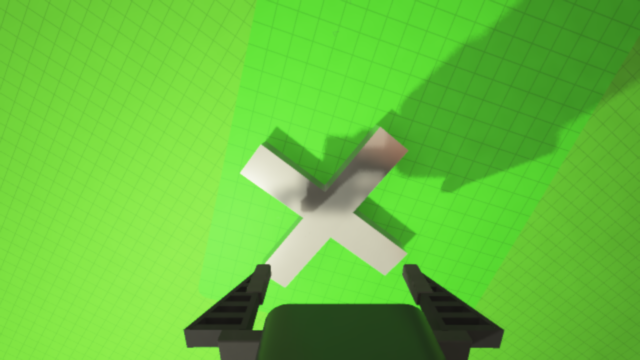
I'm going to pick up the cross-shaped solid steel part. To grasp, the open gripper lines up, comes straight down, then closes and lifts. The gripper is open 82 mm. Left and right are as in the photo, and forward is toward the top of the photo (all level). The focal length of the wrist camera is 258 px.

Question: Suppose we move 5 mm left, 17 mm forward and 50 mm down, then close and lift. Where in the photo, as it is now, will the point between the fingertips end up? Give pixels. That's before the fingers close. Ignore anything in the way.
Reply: (327, 211)

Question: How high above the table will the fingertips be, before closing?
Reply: 10 mm

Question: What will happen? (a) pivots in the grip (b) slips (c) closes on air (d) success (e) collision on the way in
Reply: d

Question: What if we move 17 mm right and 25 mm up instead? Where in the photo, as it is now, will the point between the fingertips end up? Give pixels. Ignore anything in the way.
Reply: (370, 299)
